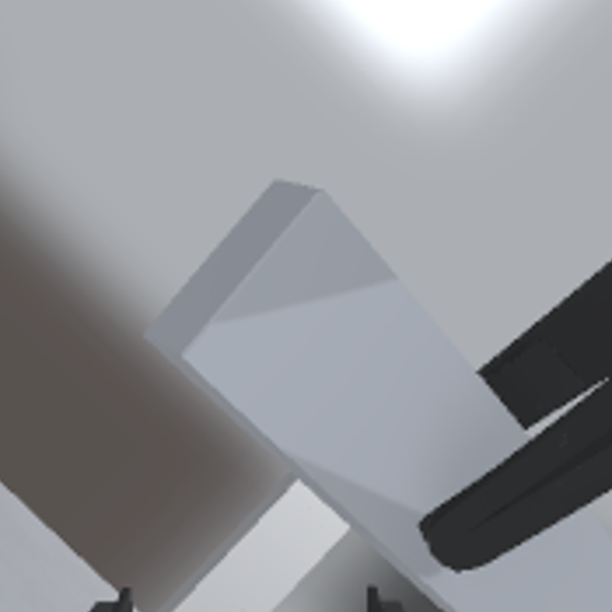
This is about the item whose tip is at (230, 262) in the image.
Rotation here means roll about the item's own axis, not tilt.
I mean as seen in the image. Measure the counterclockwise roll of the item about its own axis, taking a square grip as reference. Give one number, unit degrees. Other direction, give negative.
30
